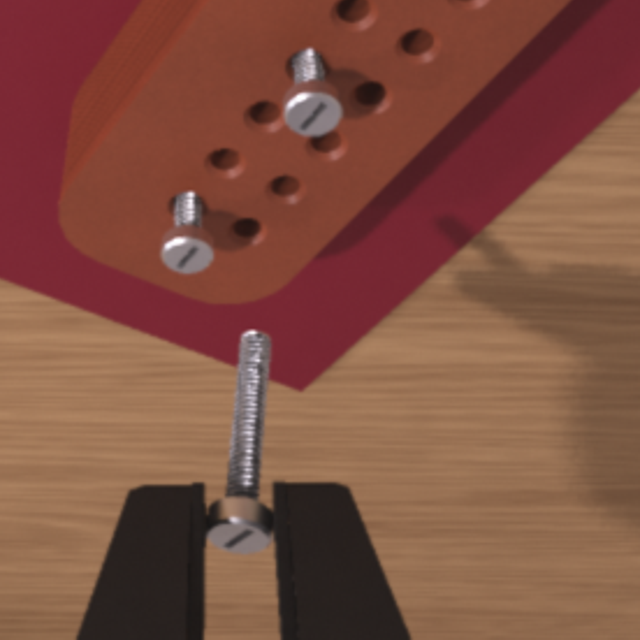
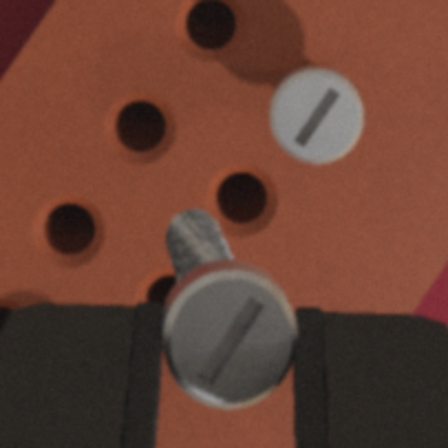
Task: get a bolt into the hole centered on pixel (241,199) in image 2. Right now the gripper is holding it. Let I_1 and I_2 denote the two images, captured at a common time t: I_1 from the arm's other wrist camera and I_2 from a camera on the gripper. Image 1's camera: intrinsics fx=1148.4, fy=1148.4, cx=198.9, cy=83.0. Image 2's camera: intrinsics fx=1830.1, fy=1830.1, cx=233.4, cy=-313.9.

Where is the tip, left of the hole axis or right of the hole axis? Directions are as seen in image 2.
Left
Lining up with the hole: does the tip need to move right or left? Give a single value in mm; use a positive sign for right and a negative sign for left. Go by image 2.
3.4
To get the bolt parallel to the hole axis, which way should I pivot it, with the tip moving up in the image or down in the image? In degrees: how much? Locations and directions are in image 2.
1° up
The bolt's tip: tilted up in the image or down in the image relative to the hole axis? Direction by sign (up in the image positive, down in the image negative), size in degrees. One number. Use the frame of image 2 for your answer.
-1
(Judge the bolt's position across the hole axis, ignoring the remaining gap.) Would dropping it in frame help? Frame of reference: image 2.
Yes
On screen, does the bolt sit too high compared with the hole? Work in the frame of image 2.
Yes
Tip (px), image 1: (256, 339)
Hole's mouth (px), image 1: (225, 163)
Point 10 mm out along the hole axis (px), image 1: (226, 212)
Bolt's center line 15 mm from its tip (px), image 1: (246, 442)
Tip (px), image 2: (192, 235)
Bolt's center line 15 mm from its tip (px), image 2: (211, 287)
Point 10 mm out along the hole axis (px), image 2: (241, 226)
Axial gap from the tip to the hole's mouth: 29.2 mm
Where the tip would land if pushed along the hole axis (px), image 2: (202, 155)
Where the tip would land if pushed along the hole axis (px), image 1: (249, 180)
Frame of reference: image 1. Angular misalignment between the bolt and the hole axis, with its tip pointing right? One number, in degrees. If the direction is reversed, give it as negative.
6
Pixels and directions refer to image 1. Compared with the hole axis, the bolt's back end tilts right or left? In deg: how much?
6° left
